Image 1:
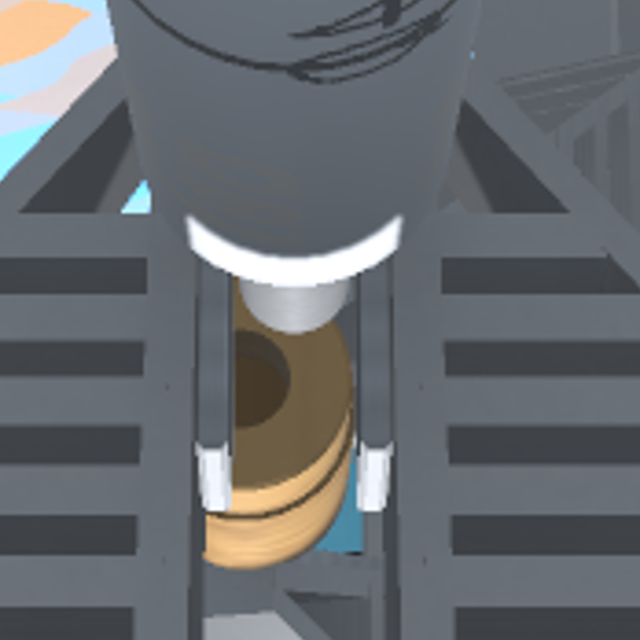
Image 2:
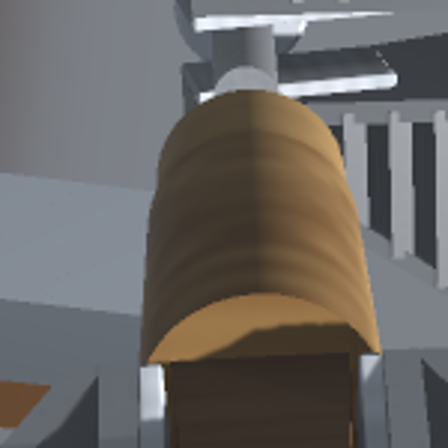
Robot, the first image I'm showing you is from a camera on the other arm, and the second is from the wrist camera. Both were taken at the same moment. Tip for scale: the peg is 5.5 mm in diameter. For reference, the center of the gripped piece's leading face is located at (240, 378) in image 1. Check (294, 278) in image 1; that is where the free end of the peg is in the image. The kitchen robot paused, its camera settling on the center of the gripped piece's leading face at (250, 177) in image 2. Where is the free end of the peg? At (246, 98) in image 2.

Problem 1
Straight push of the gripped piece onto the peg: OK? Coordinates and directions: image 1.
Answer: Not yet. Move the gripped piece 3.2 mm to the right. Then guide it straight on.

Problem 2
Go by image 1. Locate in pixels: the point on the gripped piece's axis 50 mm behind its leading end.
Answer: (252, 493)

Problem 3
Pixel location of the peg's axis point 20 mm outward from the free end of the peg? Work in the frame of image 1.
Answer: (294, 352)

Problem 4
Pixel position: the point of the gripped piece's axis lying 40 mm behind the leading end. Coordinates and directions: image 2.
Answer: (263, 421)

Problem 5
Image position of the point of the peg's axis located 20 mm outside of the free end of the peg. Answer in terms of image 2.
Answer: (250, 181)

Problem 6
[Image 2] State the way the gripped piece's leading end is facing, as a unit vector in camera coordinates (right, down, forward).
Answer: [-0.06, -0.44, 0.90]

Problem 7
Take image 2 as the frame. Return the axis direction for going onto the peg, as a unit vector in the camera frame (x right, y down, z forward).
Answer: [-0.06, -0.44, 0.90]

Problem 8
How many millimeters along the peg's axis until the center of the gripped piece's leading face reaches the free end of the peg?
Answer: 28.2 mm

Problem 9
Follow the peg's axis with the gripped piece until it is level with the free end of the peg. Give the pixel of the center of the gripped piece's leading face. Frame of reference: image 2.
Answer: (244, 61)

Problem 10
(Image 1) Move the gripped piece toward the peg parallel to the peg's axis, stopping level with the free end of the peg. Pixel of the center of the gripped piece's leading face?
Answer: (230, 279)
